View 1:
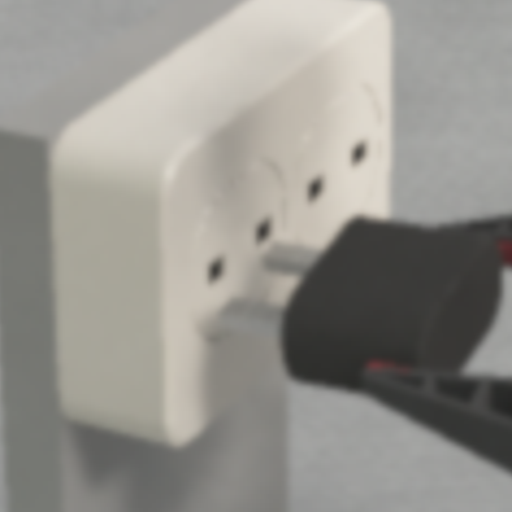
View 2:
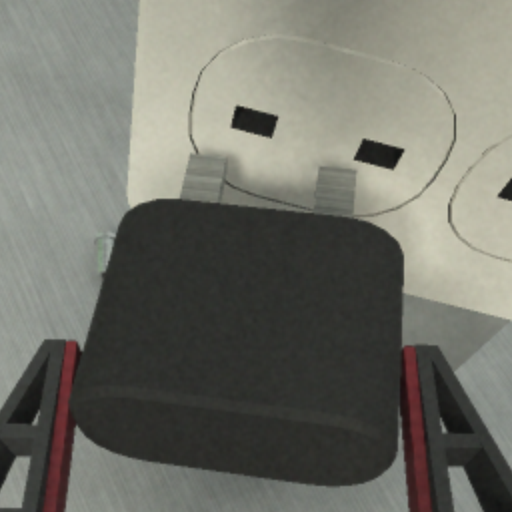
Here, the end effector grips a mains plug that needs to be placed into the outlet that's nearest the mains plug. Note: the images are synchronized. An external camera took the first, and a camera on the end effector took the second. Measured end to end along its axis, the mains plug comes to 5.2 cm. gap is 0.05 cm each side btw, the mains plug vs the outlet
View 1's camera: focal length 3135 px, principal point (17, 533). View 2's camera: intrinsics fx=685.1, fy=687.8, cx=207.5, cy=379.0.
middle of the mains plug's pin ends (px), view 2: (272, 167)
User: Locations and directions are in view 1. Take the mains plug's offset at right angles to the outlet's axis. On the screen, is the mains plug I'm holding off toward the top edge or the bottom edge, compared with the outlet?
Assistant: bottom
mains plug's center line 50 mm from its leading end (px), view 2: (230, 432)
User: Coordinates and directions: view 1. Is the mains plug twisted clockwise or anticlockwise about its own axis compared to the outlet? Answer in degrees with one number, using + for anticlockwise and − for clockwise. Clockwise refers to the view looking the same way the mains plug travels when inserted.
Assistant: 10
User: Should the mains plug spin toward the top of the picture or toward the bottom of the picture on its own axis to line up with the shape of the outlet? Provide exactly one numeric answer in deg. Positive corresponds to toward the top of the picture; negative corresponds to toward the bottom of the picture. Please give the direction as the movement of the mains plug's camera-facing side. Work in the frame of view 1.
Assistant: 10
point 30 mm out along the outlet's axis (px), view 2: (293, 283)
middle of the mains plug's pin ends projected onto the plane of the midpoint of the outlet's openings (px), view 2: (276, 147)
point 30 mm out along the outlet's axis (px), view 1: (361, 277)
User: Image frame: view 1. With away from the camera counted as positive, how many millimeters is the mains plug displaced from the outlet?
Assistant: -3.3 mm
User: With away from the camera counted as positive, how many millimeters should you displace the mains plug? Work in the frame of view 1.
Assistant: 3.3 mm
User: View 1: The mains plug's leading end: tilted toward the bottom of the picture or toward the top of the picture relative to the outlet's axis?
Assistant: down
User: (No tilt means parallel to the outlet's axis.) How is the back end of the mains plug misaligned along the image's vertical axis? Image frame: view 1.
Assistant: Tilted up
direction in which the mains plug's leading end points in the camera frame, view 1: [-0.86, -0.19, 0.47]
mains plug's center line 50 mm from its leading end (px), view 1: (456, 320)
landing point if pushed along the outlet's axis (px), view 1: (226, 279)
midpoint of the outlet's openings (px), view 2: (316, 138)
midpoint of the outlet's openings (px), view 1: (239, 250)
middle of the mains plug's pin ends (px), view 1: (245, 283)
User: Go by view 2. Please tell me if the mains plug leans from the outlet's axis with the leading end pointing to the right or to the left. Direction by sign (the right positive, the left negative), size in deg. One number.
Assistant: -1
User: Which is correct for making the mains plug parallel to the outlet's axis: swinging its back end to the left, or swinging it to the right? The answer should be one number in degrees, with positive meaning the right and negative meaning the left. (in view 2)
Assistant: -1
